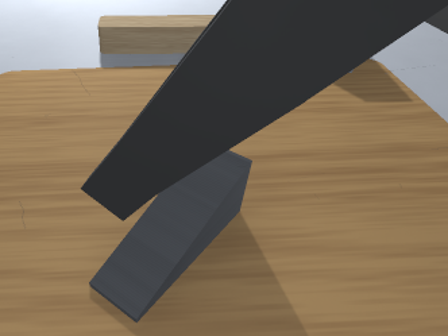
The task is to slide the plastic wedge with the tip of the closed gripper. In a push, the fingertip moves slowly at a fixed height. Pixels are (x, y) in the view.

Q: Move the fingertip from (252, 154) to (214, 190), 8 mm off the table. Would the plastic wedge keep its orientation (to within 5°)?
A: Yes
